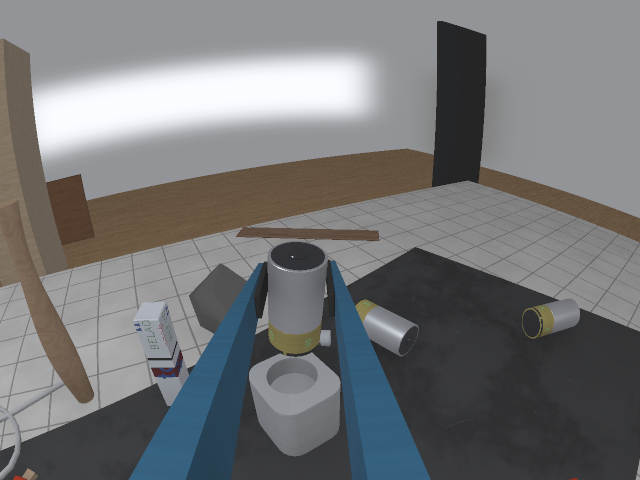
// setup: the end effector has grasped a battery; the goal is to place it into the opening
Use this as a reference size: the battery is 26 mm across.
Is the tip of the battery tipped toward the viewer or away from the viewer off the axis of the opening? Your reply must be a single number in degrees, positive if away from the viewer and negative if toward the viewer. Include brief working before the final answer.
If it were straight, the battery would be seen about 50° from end-on
It's seen about 46° from end-on
Its top leans 50 - 46 = 4° toward the viewer, so its tip points away from the viewer
So: 4
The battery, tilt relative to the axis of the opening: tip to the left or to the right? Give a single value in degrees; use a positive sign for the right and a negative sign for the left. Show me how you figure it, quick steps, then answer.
Tip at x=294, y=338
50 mm back along its center line: x=297, y=254
If it were straight, that would be at x=287, y=250
The difference has a component of 9.7 px to the right
At about 2.3 px/mm, that's 9.7 / 2.3 = 4.2 mm
Its top leans asin(4.2 / 50) = 5° that way, so its tip points to the left
So: -5
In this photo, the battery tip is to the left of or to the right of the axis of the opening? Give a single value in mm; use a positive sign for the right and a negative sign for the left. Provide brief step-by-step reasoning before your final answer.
Tip at x=294, y=338, opening at x=292, y=375
Gap along the axis ≈ 22.0 mm
Pushed straight in, it lands at x=296, y=368
Its miss has a component of 5.3 px to the right
Scale that way ≈ 1.84 px/mm
Offset = 5.3 / 1.84 = 2.9 mm
So: 2.9
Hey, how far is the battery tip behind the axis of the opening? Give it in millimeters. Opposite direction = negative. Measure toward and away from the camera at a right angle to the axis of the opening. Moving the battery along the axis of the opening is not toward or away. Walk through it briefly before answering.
Tip at x=294, y=338, opening at x=292, y=375
Gap along the axis ≈ 22.0 mm
Pushed straight in, it lands at x=296, y=368
Its miss has a component of 5.9 px away from the viewer
Scale that way ≈ 1.29 px/mm
Offset = 5.9 / 1.29 = 4.6 mm
So: 4.6
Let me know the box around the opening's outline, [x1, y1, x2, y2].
[266, 357, 317, 394]
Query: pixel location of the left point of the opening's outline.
x=266, y=376
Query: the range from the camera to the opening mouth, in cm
19.3 cm
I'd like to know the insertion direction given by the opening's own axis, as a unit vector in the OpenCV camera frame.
[0.02, 0.91, 0.41]
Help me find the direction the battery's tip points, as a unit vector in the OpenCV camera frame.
[-0.07, 0.88, 0.47]
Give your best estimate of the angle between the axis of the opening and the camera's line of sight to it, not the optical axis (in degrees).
44°
